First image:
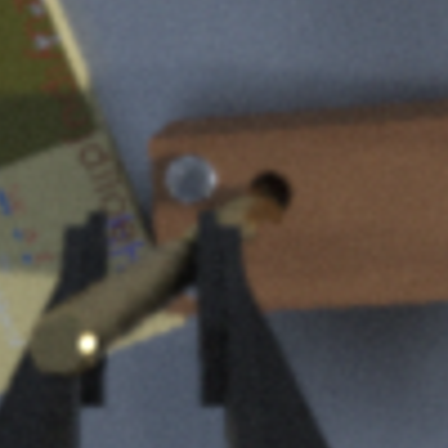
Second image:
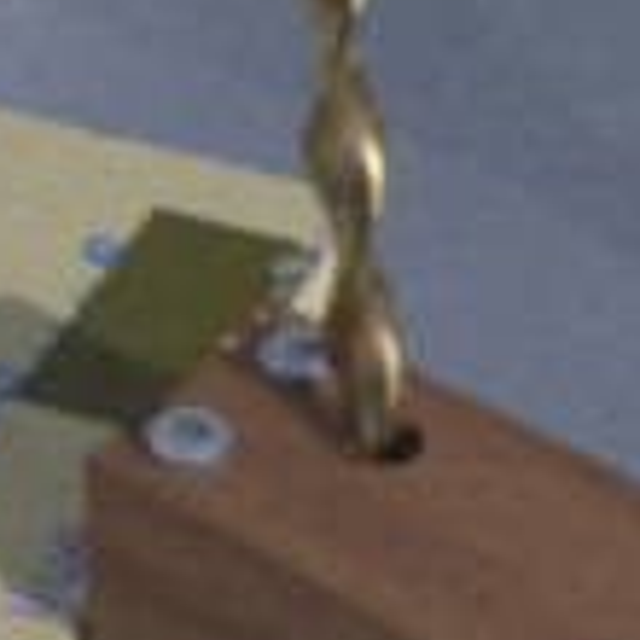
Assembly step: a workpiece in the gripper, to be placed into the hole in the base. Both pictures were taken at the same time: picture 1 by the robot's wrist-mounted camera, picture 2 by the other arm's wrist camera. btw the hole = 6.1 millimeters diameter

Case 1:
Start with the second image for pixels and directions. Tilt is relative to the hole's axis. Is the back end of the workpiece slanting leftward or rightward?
It slants leftward.

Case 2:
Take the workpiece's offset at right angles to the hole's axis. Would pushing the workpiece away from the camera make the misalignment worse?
No

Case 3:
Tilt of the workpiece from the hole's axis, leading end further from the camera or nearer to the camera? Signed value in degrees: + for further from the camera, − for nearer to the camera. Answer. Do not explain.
-6

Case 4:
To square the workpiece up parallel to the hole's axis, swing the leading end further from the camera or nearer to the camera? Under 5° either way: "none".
Further
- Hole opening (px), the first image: (269, 193)
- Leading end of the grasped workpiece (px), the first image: (268, 204)
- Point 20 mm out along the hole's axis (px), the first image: (257, 219)
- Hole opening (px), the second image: (383, 440)
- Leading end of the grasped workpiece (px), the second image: (370, 443)
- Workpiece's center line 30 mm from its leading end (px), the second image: (334, 53)
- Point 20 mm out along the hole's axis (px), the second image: (395, 205)
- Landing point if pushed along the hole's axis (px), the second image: (369, 448)
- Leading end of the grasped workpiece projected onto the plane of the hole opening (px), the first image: (269, 204)

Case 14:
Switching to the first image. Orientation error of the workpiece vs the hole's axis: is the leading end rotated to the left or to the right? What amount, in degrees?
Right, 9°
